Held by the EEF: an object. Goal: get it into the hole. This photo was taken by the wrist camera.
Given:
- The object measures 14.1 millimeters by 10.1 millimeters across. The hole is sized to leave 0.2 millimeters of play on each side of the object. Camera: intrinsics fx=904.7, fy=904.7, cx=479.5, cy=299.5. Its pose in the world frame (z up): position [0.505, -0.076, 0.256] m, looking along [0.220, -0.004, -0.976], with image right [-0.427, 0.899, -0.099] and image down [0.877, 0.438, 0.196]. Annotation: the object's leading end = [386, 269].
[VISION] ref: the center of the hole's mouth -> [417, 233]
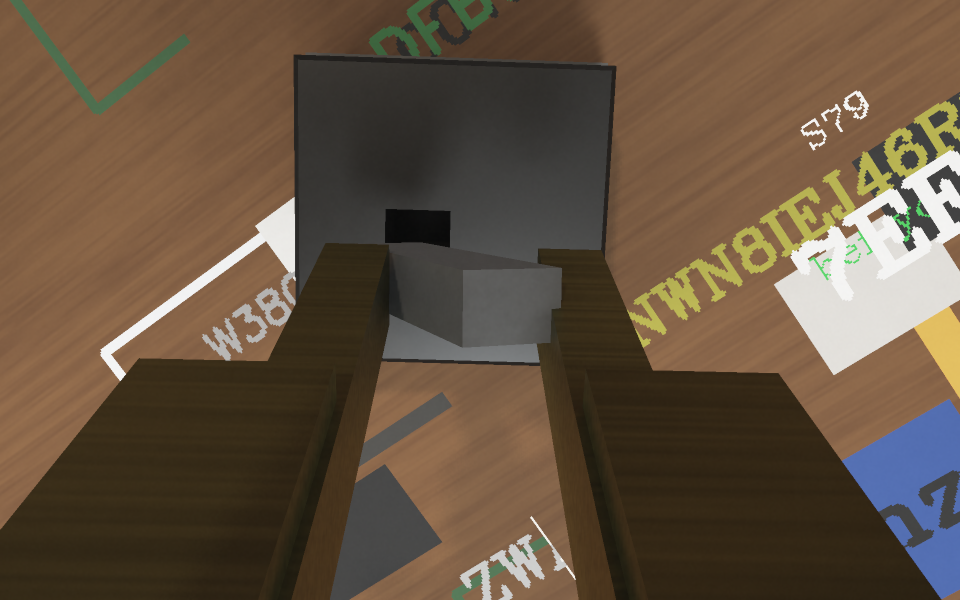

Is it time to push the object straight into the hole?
Not yet. Tilt the object's tail end 21° left and 4° down in the image, pivoting on its tip. Move the object 4.3 mm right and 3.0 mm up in the image. Then guide it straight in.
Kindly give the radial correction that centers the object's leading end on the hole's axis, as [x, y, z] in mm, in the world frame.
[-4.5, 2.6, -0.5]
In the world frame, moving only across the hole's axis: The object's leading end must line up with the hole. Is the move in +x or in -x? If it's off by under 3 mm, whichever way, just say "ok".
-x
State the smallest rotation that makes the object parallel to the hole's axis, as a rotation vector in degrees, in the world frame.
[17, 13, -1]
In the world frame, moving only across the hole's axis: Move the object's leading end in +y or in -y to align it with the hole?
+y
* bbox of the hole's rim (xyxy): [384, 208, 450, 257]
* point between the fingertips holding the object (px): [462, 284]
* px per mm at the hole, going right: 4.5
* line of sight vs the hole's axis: 8°
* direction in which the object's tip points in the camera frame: [-0.37, -0.12, 0.92]
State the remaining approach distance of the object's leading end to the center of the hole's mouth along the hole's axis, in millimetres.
Unclear from nearly end-on: about 18 to 39 mm. A look from the side would settle it.
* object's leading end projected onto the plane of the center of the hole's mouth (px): [398, 246]
